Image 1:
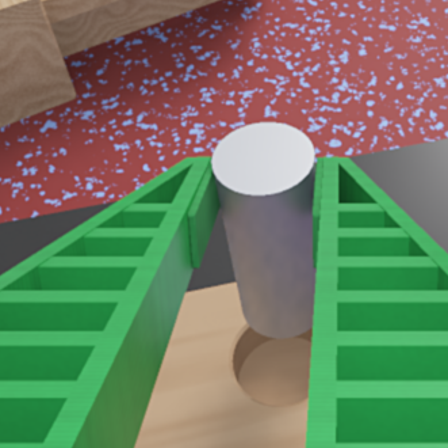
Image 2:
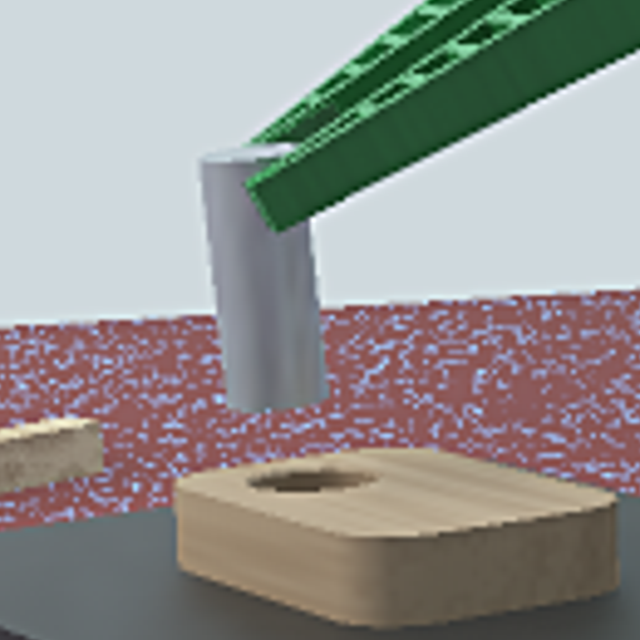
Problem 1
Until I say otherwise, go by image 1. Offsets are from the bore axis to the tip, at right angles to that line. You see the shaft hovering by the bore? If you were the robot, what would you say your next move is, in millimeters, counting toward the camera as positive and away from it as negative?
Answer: +4.6 mm
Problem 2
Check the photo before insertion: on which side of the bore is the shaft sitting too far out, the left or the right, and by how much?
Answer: The right, 1.6 mm
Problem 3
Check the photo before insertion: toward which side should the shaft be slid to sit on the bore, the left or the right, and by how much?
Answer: The left, 1.6 mm
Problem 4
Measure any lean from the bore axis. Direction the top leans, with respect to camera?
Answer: Away from the camera.
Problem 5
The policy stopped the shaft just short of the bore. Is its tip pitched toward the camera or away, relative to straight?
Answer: Its tip is pitched toward the camera.
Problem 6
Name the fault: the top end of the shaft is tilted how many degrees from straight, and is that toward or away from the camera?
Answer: 4 degrees away from the camera
